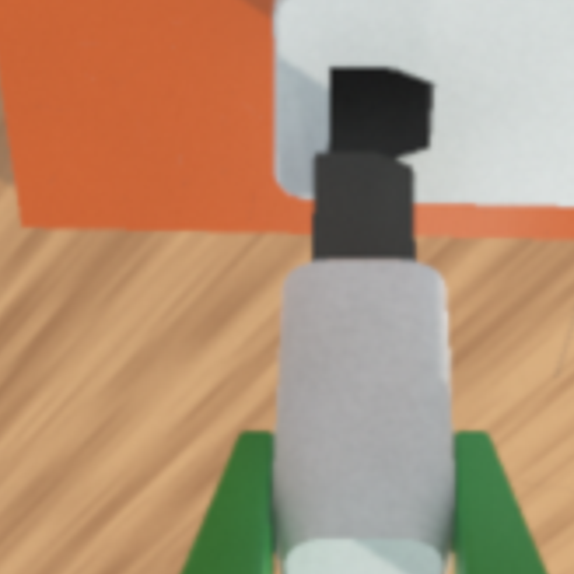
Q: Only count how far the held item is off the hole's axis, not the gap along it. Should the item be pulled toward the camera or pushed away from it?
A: pulled

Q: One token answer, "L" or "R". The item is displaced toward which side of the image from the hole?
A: L
